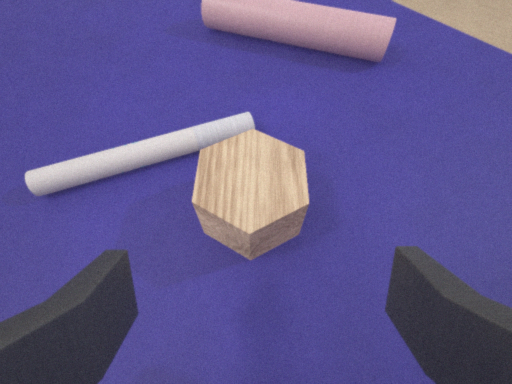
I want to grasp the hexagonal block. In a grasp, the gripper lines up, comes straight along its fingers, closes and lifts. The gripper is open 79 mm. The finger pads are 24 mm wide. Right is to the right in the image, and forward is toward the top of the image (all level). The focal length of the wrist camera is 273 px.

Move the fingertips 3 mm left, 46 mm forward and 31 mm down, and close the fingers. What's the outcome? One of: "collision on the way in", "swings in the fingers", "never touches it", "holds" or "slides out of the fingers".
holds

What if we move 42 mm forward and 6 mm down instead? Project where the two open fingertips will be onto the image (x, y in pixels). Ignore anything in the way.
(163, 180) and (356, 178)

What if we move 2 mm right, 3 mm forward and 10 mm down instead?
(154, 280) and (381, 277)
